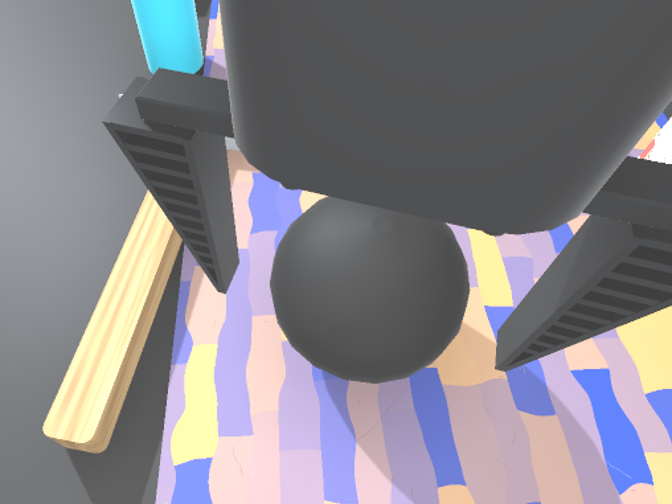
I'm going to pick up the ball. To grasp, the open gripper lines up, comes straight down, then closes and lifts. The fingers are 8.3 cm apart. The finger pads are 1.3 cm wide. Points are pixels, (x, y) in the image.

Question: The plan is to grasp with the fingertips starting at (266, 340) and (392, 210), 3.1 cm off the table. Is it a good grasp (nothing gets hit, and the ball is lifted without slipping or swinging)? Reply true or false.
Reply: true
